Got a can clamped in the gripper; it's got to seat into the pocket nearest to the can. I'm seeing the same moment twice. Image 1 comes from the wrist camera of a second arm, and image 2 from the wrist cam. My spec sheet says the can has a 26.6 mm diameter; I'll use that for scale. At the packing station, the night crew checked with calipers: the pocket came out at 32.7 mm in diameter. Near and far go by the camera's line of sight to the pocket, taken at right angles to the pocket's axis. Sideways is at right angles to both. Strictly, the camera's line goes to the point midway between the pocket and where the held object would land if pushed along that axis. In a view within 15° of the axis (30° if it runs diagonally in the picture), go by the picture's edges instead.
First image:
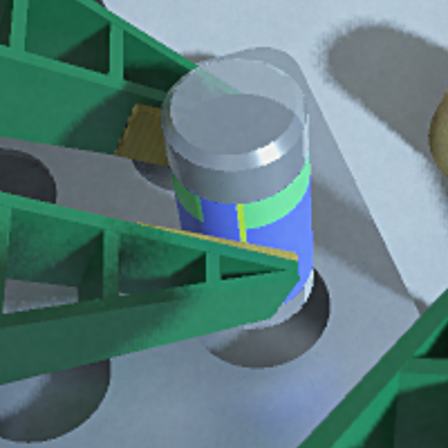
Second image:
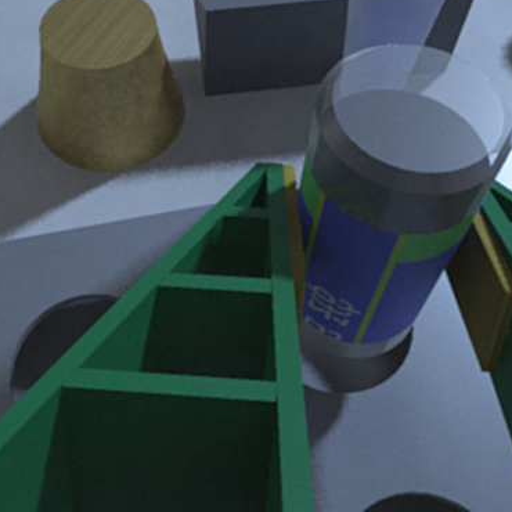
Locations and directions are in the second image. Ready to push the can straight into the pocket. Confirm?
Yes. It's lined up and straight, so slide it straight in.
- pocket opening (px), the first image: [259, 306]
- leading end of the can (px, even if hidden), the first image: [253, 282]
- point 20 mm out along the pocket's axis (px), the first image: [254, 257]
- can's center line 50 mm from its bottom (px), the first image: [236, 135]
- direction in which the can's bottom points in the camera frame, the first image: [0.02, 0.52, 0.85]
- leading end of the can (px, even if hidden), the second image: [346, 297]
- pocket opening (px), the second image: [335, 317]
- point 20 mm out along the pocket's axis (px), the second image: [351, 273]
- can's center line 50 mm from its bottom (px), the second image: [403, 142]
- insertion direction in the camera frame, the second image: [0.01, 0.58, 0.82]
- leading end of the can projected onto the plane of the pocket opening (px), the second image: [337, 321]
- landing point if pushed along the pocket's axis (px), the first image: [256, 308]
